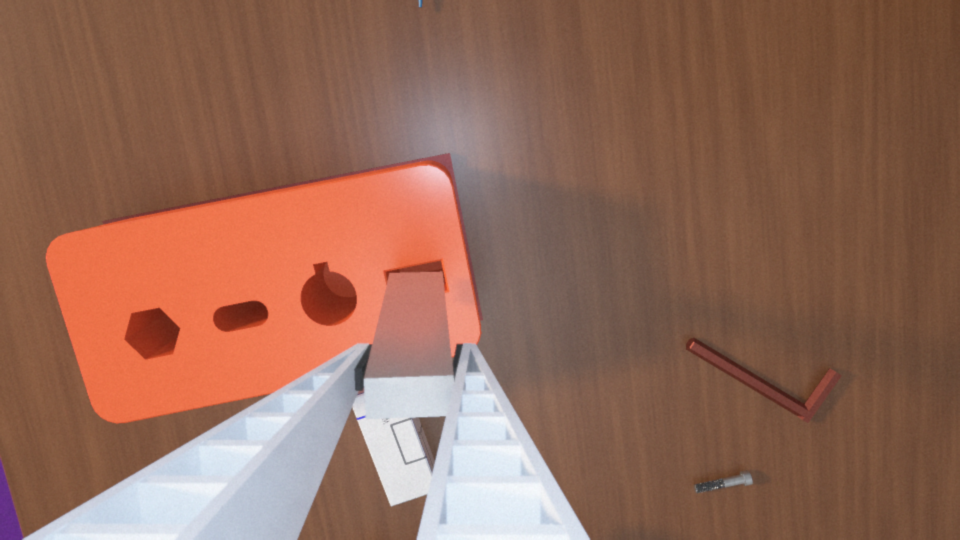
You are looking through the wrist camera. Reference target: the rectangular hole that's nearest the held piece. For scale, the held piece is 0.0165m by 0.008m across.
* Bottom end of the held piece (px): (416, 284)
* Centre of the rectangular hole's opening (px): (416, 281)
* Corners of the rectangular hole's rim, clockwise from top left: (385, 271), (441, 260), (447, 290), (391, 301)
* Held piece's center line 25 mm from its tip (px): (415, 305)
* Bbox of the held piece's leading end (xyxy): [389, 271, 443, 297]
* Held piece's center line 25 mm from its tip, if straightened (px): (412, 303)
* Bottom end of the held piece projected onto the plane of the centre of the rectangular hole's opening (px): (418, 277)
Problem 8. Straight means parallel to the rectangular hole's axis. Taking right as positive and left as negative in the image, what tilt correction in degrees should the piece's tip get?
2°
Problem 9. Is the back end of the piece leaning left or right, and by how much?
Right, 2°
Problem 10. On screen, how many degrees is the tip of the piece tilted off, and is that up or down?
2°, up
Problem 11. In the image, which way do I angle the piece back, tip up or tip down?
Tip down
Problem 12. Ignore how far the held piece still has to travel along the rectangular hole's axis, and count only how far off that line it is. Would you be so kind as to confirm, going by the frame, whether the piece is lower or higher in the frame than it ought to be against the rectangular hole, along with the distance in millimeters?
Higher, 1.2 mm
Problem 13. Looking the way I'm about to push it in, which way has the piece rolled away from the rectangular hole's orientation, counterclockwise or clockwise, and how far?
Clockwise, 10°.
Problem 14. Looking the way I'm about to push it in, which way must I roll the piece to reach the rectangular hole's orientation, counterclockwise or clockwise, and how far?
Counterclockwise, 10°.
